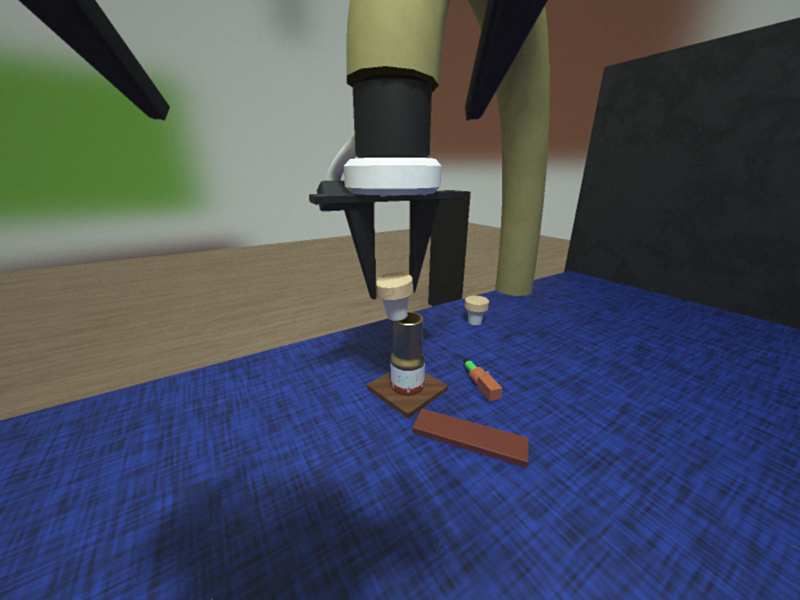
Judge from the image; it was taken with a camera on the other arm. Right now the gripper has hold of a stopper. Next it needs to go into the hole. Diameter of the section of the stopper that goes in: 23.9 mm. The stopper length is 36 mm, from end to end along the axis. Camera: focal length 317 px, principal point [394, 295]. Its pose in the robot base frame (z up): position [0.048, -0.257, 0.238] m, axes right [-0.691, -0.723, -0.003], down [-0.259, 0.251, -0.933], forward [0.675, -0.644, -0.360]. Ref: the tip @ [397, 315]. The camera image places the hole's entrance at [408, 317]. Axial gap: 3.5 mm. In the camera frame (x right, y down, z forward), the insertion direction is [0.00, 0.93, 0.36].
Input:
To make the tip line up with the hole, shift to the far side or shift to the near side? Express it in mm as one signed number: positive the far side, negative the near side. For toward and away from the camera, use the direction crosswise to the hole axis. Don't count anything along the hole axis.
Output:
2.3
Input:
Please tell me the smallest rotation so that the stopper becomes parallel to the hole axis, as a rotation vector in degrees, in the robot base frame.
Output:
[7, -2, 0]
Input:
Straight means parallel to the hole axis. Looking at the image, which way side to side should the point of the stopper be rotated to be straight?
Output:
Left
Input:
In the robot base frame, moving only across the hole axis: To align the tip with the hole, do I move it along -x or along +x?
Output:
-x
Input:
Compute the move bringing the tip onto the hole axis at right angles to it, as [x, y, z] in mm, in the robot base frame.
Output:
[-5.7, -8.8, 0.0]
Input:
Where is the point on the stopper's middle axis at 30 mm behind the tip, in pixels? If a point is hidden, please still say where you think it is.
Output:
[393, 285]
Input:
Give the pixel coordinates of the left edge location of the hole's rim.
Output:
[395, 317]
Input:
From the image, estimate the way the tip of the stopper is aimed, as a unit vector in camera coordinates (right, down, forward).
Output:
[0.11, 0.91, 0.41]
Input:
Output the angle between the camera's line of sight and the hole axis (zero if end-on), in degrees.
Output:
65°
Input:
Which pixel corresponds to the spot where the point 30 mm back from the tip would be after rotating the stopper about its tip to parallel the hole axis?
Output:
[397, 284]
